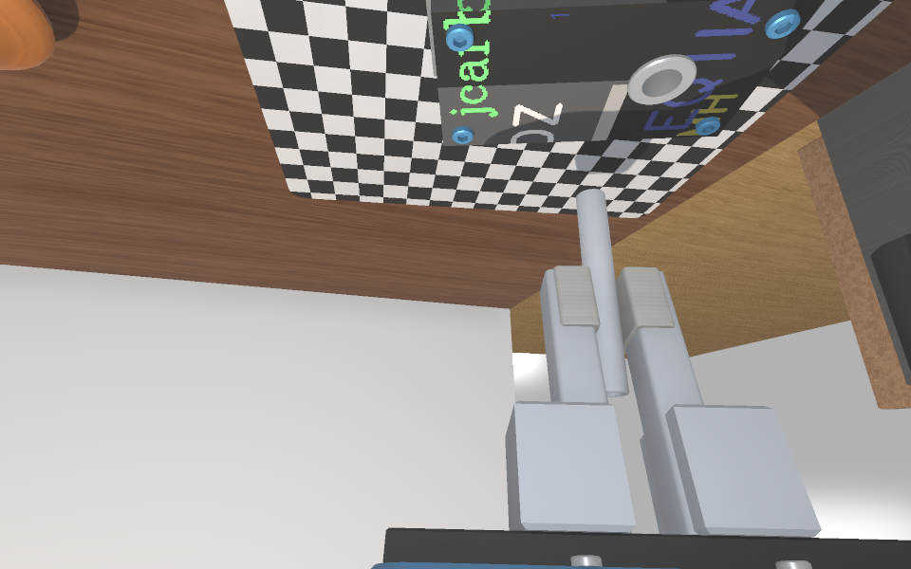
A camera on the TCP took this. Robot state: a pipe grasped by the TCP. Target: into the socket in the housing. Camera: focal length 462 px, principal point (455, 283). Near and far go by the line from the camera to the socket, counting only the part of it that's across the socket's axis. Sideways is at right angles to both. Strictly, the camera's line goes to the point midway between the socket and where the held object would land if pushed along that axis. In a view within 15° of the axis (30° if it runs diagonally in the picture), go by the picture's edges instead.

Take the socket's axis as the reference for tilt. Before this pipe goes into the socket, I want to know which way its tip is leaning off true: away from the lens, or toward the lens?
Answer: Away from the lens

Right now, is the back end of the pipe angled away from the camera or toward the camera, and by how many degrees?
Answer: Toward the camera, 4 degrees

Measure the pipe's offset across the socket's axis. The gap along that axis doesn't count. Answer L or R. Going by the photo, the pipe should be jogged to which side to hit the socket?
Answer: R

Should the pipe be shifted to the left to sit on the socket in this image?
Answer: No

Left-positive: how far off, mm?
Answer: 21.6 mm

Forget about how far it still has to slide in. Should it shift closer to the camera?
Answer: Yes

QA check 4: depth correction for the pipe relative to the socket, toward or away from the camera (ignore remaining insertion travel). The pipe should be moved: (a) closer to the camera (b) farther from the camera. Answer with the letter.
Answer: a
